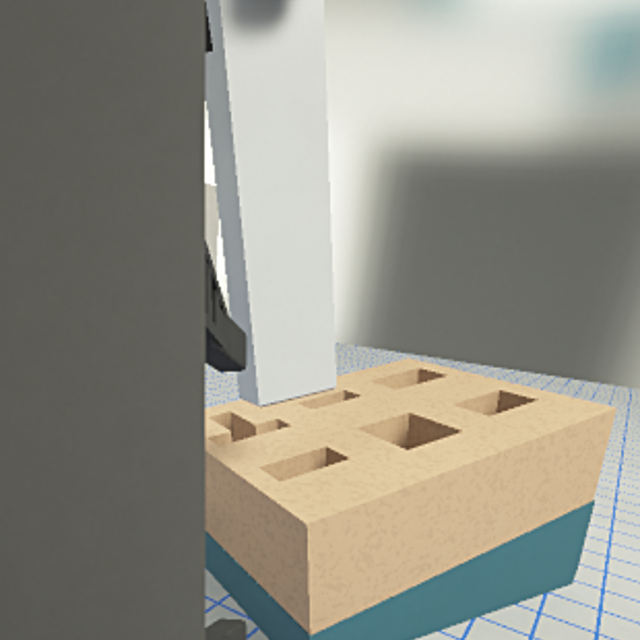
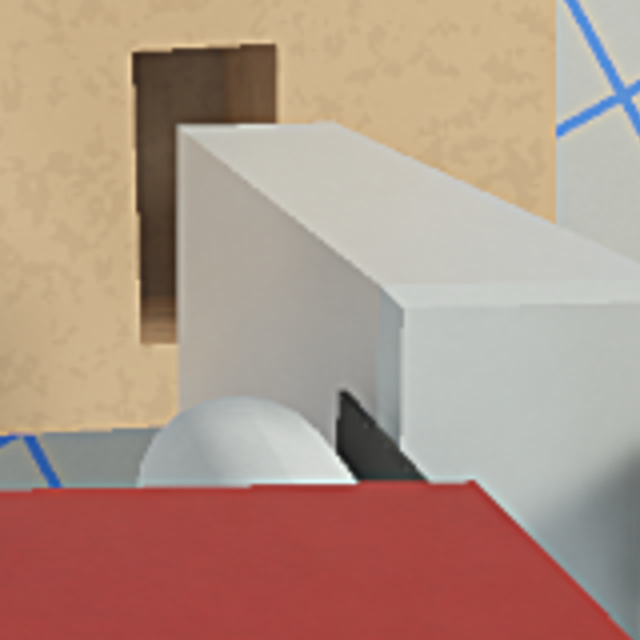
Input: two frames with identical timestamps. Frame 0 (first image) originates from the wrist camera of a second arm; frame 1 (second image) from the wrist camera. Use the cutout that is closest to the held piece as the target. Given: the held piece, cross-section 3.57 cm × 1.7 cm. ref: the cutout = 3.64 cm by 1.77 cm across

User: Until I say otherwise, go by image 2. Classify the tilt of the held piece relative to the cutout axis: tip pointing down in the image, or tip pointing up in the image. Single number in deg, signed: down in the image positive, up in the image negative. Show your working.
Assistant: Tip at (253, 284)
50 mm back along its center line: (318, 356)
If it were straight, that would be at (348, 355)
The difference has a component of 1.5 px down in the image
At about 10.72 px/mm, that's 1.5 / 10.72 = 0.1 mm
Its back end leans asin(0.1 / 50) = 0° that way
Final answer: 0
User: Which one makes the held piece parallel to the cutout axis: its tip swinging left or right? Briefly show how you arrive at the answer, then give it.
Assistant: Tip at (253, 284)
50 mm back along its center line: (318, 356)
If it were straight, that would be at (348, 355)
The difference has a component of 29.4 px left
At about 10.82 px/mm, that's 29.4 / 10.82 = 2.7 mm
Its back end leans asin(2.7 / 50) = 3° that way, so its tip points right
Final answer: Left
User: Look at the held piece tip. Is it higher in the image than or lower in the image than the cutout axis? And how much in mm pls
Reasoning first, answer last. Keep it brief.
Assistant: Tip at (253, 284), cutout at (208, 196)
Gap along the axis ≈ 32.2 mm
Pushed straight in, it lands at (208, 251)
Its miss has a component of 54.9 px down in the image
Scale that way ≈ 8.07 px/mm
Offset = 54.9 / 8.07 = 6.8 mm
Final answer: Lower, 6.8 mm
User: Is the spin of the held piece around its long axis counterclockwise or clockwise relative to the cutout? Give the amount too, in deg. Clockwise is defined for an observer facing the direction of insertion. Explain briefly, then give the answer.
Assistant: Across its tip, its midline runs from (187, 286) to (320, 283)
Matched to the cutout, that would run from (187, 288) to (320, 281)
So it's rolled about 2° clockwise
Final answer: Clockwise, 2 deg
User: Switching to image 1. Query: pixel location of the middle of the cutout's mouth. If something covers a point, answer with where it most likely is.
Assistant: (304, 463)
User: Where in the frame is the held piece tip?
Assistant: (288, 395)
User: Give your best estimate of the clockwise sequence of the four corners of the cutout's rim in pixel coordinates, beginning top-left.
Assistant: (258, 467), (326, 446), (350, 458), (280, 481)
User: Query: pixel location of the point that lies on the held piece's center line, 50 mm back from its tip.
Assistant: (278, 261)
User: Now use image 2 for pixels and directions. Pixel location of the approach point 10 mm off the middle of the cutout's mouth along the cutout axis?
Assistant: (221, 204)
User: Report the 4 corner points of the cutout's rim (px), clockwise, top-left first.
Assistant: (131, 51), (276, 42), (282, 337), (141, 345)
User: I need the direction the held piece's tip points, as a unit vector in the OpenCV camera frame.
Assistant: [0.05, -0.21, 0.98]
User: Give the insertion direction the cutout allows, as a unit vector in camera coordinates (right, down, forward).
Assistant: [0.00, -0.21, 0.98]
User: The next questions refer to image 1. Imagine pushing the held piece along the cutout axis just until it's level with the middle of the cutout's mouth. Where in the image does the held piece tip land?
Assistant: (291, 467)
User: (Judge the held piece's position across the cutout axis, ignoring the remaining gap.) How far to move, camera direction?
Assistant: 3.6 mm away from the camera.
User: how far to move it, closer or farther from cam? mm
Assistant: farther, 3.6 mm
